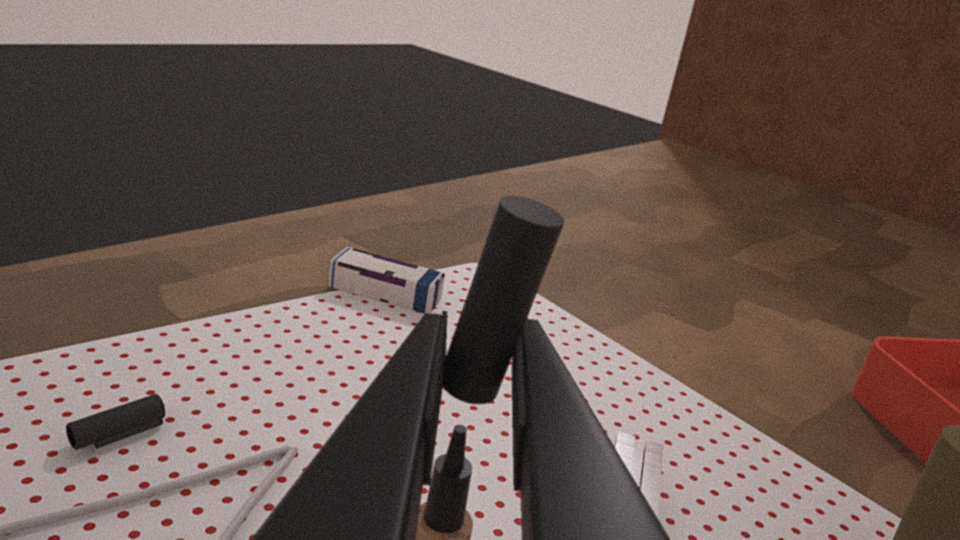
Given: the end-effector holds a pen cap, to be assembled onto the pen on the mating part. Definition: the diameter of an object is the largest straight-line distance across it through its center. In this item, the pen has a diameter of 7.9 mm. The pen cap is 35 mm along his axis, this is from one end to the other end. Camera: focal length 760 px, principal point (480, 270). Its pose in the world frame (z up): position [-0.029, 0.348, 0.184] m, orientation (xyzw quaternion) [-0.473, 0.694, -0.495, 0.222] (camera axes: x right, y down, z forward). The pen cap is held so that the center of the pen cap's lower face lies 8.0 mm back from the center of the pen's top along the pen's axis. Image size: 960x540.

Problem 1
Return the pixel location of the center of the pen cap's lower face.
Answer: (467, 386)
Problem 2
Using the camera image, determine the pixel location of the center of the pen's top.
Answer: (460, 428)
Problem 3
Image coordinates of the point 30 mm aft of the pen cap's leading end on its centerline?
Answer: (522, 238)
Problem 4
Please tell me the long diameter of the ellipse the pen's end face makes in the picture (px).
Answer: 13 px
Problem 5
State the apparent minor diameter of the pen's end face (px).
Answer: 8 px
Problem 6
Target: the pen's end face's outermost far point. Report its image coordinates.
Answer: (461, 424)
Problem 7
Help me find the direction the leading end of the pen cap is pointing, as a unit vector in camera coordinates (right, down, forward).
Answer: [-0.30, 0.86, 0.41]
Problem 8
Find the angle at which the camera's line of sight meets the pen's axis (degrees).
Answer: 54 deg
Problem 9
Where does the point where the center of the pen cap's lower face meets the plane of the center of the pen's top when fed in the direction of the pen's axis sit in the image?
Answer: (461, 422)
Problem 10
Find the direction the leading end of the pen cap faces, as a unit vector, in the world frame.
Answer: [0.07, 0.12, -0.99]
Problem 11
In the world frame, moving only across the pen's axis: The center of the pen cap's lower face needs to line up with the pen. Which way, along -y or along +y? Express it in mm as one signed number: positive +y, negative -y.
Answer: +1
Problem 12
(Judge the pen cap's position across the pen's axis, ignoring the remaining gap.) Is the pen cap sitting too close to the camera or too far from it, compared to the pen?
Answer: Too far
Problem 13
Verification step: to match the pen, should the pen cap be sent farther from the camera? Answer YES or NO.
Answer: NO
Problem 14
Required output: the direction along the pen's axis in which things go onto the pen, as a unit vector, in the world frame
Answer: [0.00, 0.00, -1.00]
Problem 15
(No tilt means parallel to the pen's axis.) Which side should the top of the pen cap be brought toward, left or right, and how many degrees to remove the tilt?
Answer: Left, 8°
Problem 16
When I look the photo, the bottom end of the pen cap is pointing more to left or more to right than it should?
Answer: left
